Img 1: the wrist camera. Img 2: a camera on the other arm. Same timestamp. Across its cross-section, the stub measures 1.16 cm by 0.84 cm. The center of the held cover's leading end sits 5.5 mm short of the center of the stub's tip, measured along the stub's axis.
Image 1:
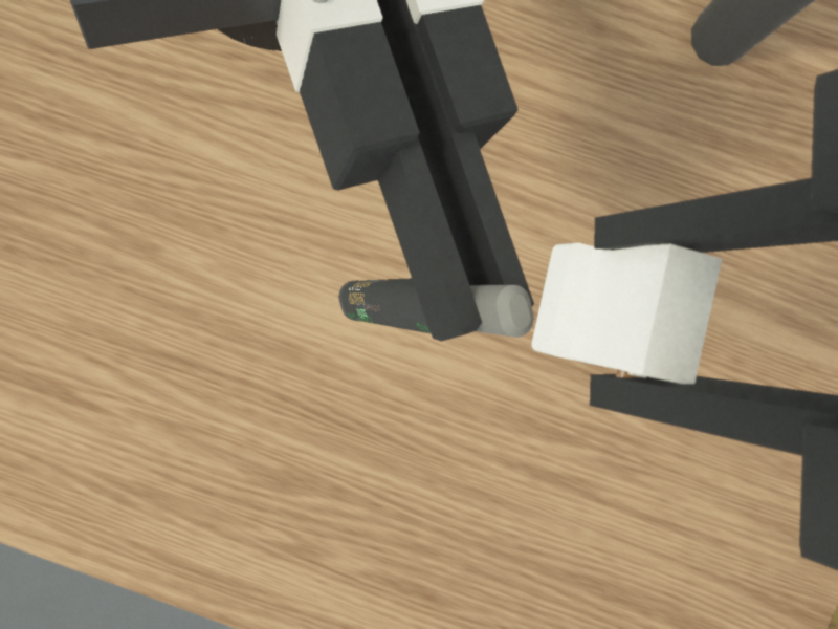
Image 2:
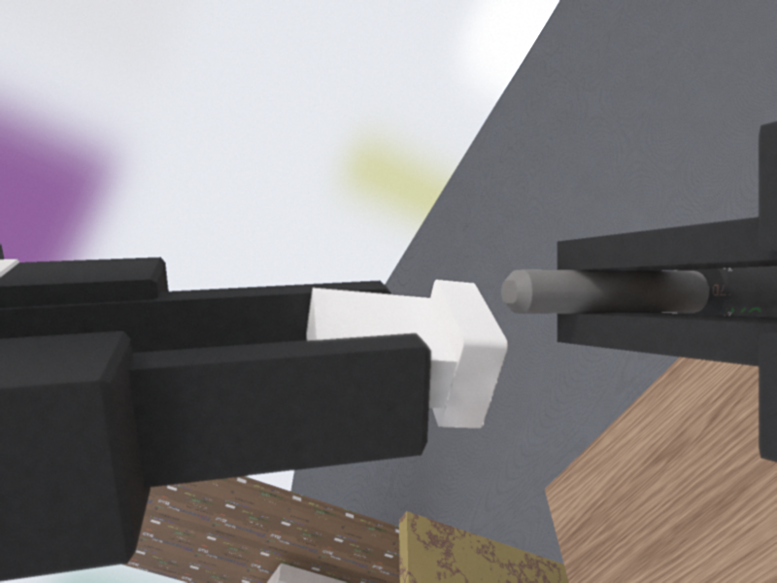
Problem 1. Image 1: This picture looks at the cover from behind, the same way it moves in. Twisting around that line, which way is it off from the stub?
Clockwise.
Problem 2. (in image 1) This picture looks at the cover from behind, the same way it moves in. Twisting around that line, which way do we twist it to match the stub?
Counterclockwise.
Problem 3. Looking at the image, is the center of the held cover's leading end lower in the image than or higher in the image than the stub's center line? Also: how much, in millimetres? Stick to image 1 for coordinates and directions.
Higher, 1.9 mm
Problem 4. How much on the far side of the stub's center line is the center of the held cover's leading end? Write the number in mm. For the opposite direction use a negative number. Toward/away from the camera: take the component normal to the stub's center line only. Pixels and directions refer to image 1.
12.0
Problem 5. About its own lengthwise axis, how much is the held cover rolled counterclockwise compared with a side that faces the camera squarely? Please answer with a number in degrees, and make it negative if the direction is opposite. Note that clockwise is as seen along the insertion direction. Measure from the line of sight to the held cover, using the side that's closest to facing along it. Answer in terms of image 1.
-7
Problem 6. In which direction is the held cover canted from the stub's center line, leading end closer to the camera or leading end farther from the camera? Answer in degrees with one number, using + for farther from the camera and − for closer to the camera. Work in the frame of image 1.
5
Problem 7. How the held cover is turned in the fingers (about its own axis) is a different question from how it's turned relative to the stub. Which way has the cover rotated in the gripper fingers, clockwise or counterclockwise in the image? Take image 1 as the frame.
Clockwise
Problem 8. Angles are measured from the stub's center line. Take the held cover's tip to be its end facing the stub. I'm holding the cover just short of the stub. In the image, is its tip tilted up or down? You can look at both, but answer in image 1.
Up
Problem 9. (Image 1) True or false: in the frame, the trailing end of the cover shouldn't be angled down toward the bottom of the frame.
True
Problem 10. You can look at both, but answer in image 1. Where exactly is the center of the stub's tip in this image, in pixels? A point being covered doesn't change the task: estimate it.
(519, 311)
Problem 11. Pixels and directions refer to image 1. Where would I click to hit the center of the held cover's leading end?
(582, 306)
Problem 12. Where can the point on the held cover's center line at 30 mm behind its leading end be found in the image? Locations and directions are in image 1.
(673, 315)
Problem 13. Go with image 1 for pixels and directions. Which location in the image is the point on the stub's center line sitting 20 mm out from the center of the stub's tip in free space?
(572, 315)
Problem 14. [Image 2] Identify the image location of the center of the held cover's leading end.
(477, 352)
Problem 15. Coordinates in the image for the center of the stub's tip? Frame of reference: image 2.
(509, 291)
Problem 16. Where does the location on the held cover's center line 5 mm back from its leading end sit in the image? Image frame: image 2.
(453, 351)
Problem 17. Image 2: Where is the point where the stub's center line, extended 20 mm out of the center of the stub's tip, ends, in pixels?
(408, 291)
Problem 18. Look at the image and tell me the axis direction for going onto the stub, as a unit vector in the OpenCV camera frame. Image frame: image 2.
[0.98, 0.00, 0.21]
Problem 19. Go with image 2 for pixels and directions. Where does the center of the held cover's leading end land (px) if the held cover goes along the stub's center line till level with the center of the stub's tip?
(504, 352)
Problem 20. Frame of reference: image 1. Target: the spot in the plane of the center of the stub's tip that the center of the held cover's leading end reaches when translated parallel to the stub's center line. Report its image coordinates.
(567, 305)
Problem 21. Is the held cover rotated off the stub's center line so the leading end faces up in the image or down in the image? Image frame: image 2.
Down
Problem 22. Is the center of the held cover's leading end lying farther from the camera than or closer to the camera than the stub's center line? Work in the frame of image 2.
Farther
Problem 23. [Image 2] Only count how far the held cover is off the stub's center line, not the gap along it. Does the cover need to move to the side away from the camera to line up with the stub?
No
